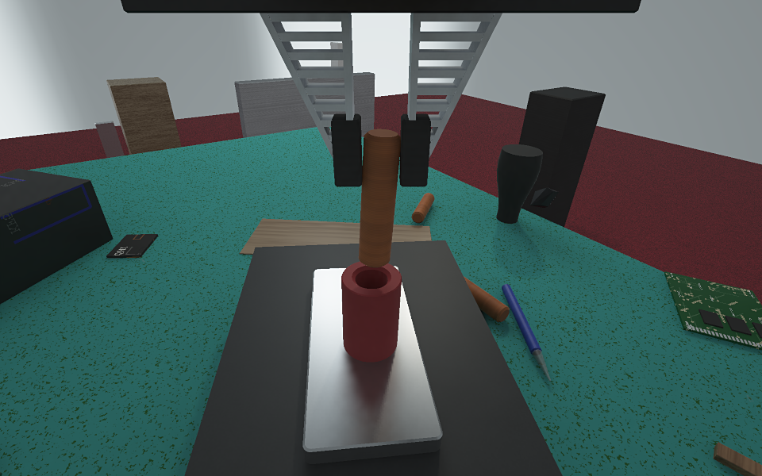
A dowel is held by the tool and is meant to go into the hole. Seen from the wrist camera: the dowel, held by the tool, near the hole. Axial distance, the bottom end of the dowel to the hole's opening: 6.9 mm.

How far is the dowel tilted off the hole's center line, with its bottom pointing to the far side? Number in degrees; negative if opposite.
0
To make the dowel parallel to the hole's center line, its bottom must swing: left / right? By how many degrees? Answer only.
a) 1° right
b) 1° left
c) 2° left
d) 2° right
d
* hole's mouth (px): (371, 276)
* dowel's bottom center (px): (374, 260)
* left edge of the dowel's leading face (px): (361, 259)
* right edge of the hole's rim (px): (388, 276)
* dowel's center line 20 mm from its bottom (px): (377, 211)
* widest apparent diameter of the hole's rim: 33 px
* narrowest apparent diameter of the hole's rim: 20 px
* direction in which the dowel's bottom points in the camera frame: [-0.07, 0.86, 0.51]
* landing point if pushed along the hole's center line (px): (373, 276)
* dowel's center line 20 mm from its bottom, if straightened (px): (375, 211)
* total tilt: 2°
